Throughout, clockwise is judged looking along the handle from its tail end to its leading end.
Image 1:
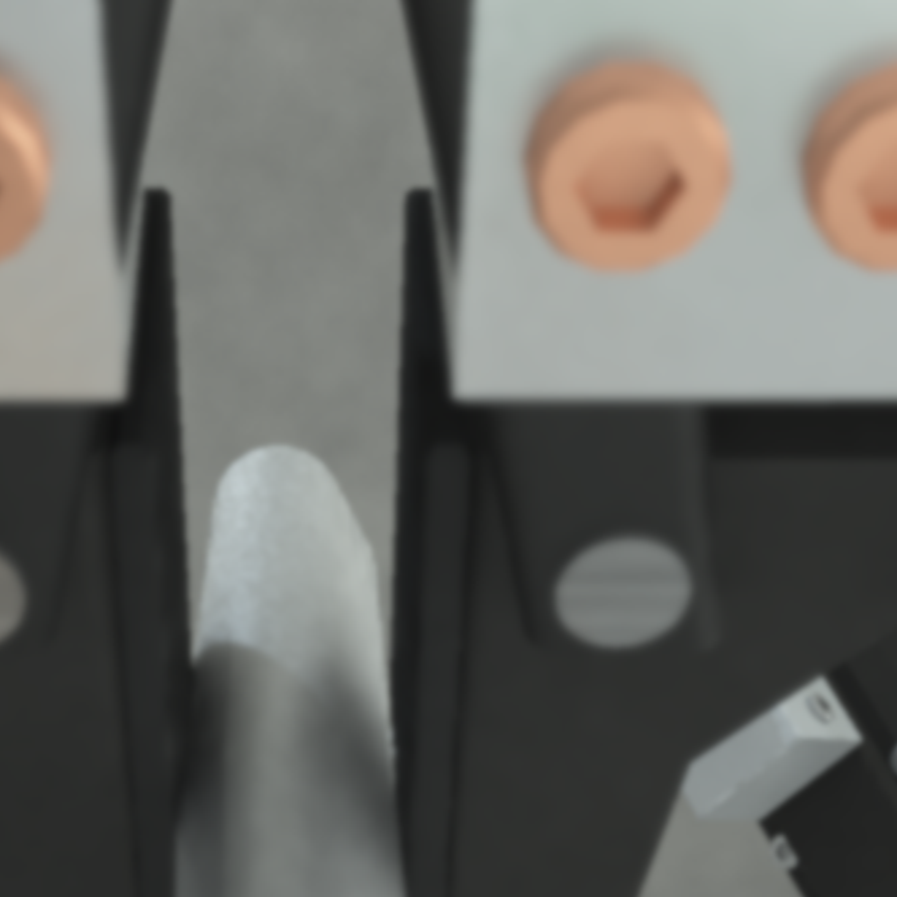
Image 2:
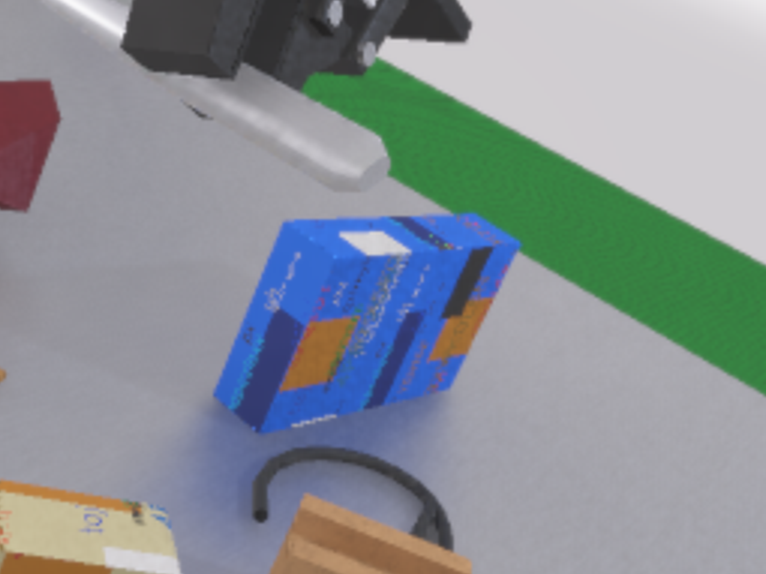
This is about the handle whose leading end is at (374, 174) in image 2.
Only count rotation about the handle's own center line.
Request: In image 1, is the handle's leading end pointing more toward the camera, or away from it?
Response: Away

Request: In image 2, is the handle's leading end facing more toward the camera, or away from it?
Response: Toward

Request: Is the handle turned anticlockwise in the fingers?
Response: Yes

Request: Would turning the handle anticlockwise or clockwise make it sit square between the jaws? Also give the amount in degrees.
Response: 27° clockwise
